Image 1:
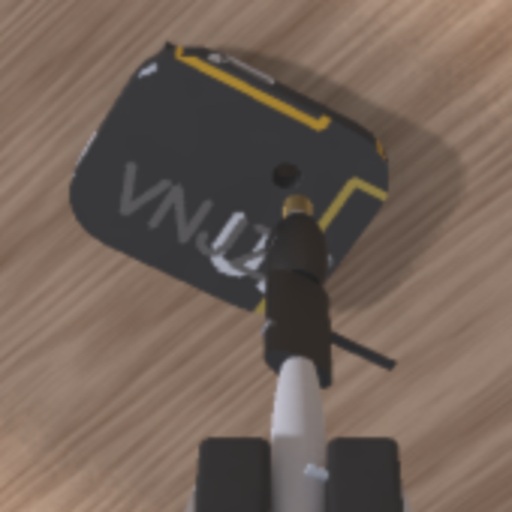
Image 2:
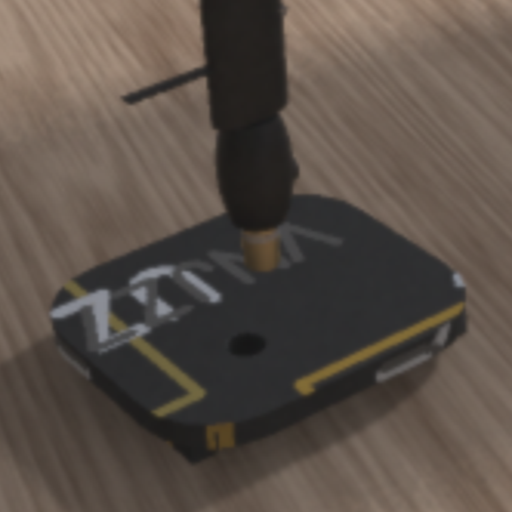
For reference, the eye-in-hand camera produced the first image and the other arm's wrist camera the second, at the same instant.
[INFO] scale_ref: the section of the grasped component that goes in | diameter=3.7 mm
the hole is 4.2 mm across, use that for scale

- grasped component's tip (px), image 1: [297, 205]
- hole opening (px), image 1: [286, 176]
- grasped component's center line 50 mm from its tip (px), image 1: [299, 505]
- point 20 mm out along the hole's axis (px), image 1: [285, 264]
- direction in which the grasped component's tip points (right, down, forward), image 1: [-0.01, -0.39, 0.92]
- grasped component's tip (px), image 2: [262, 262]
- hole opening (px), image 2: [245, 344]
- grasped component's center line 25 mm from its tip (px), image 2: [243, 34]
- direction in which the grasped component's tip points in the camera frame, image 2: [0.07, 0.81, 0.58]
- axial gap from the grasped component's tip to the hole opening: 11.9 mm
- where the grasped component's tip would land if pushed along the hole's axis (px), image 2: [269, 358]
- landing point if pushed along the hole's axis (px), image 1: [297, 156]
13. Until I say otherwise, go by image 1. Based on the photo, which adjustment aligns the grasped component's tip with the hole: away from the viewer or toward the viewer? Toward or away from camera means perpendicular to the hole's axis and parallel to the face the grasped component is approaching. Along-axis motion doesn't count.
away
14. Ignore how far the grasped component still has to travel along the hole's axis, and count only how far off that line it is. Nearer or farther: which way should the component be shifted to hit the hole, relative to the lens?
Farther
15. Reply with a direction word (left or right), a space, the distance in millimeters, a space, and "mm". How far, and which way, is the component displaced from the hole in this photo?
right 1.5 mm
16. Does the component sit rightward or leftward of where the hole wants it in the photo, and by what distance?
Rightward, 1.5 mm
